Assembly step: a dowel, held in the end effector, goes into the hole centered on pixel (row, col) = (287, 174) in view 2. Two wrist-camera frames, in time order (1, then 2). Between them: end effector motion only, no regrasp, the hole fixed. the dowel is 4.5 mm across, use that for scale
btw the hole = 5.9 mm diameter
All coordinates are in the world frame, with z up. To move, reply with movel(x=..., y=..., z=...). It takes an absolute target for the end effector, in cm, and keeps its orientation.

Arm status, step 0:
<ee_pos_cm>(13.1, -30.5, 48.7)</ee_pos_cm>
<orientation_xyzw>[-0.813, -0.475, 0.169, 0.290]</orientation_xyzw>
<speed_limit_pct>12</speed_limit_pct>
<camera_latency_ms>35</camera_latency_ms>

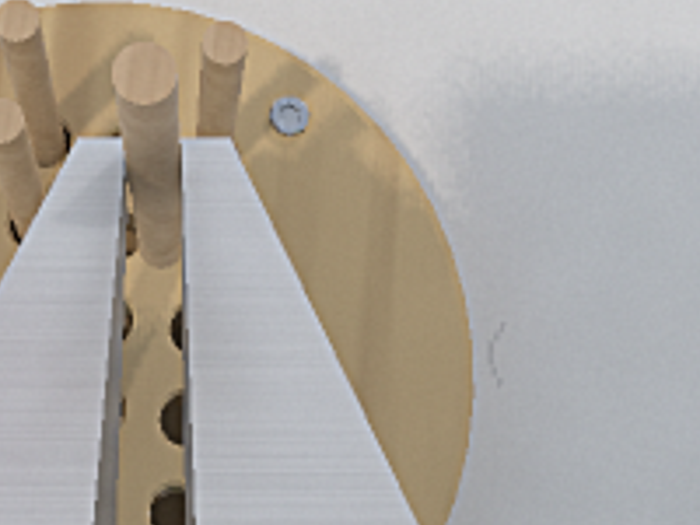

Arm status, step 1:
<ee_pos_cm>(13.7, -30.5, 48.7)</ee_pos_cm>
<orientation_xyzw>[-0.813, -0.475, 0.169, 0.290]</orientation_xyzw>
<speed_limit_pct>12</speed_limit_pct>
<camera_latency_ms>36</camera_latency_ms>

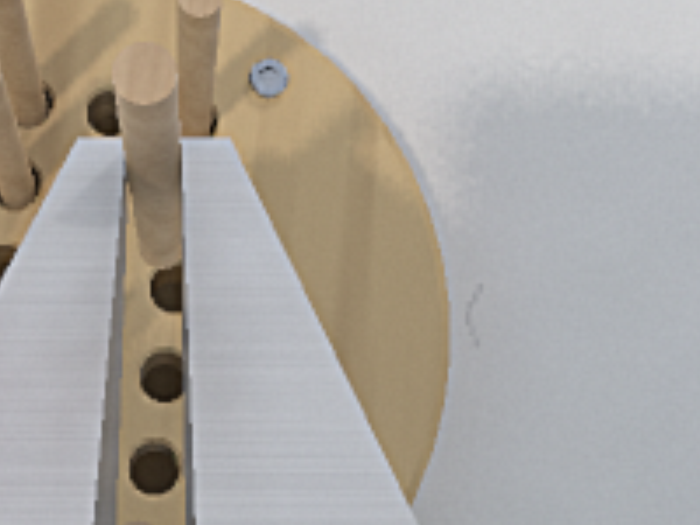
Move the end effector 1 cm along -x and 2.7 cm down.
movel(x=12.7, y=-30.5, z=46.0)
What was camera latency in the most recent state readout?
36 ms
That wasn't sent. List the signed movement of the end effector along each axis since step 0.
(0.6, 0.0, 0.0)
